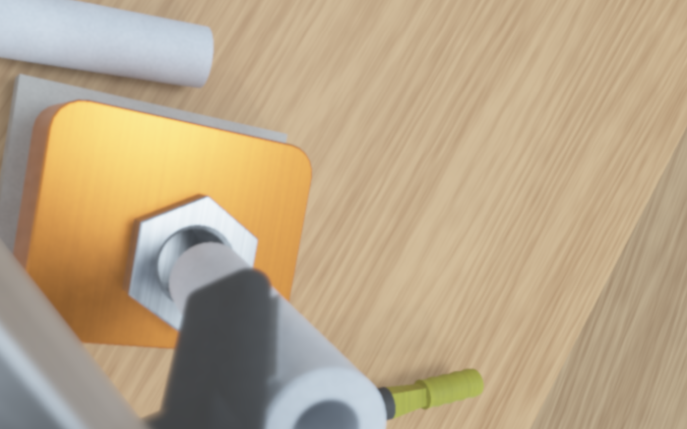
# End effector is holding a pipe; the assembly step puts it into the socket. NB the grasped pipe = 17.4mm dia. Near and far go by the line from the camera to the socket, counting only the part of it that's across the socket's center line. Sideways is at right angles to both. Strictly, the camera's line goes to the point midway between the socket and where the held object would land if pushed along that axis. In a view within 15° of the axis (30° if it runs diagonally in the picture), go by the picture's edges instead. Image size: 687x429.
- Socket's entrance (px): (196, 266)
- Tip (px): (209, 281)
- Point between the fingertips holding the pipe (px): (270, 359)
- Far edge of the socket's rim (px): (226, 282)
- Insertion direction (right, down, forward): [-0.44, -0.14, 0.89]
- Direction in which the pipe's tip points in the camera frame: [-0.33, -0.22, 0.92]
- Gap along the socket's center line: 14.8 mm
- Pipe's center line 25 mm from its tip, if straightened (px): (253, 306)
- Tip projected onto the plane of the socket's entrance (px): (188, 269)

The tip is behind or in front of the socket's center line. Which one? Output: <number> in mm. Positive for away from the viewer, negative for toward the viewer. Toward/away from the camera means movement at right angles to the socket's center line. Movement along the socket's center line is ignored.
-1.3

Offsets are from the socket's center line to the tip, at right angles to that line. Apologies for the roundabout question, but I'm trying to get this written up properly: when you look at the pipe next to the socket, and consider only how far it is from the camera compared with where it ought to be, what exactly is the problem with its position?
It's too close to the camera

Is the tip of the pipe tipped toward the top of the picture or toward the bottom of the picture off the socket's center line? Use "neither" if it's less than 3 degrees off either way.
Up

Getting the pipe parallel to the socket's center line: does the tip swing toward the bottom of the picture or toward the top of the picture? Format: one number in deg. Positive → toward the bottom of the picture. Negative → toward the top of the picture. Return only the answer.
8

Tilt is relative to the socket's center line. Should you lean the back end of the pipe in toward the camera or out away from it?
away

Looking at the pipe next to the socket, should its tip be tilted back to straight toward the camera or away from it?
Its tip should be tilted back toward the camera.
